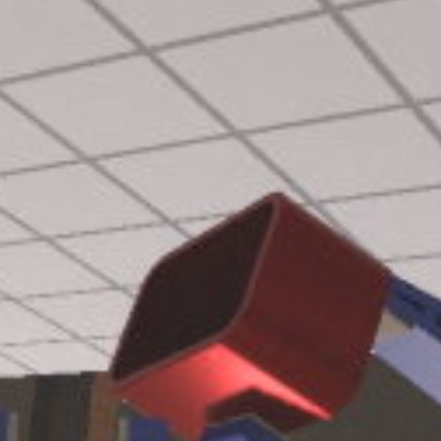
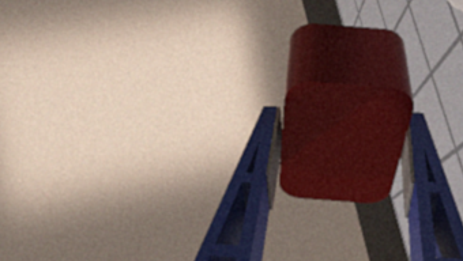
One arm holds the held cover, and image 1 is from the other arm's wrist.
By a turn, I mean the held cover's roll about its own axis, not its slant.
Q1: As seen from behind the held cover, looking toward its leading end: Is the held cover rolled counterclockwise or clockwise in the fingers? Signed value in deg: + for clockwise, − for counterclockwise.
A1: 5

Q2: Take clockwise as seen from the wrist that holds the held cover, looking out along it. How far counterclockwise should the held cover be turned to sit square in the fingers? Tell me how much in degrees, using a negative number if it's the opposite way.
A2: 5
